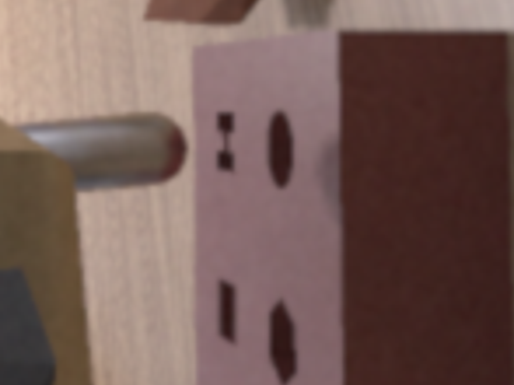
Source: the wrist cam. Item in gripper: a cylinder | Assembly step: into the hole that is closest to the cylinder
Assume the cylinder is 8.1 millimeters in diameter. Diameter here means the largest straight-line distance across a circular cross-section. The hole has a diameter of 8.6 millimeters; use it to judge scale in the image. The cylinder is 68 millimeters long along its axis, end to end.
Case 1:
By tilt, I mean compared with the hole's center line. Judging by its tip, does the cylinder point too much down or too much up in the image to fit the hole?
up
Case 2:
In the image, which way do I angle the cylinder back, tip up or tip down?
Tip down
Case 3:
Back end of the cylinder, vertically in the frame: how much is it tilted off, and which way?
6°, down
